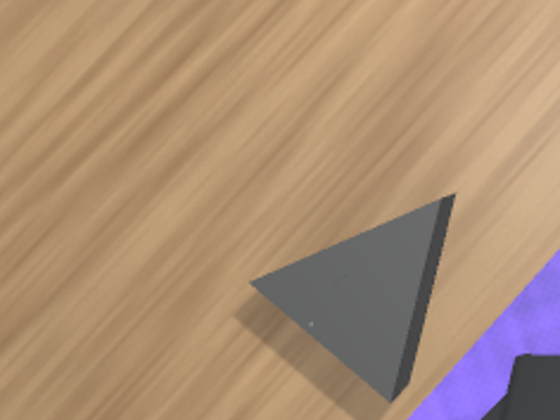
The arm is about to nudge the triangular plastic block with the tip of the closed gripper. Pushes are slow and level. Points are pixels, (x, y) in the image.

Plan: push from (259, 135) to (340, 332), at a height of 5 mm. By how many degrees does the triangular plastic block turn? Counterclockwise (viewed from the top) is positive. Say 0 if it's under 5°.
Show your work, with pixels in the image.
In the image, it goes mostly down.
The center of mass is at (370, 288). Projected to the push's height, it's at (374, 286).
The push's line passes left of the center of mass.
Pushing down, left of the center of mass, turns it counterclockwise.
Answer: 64
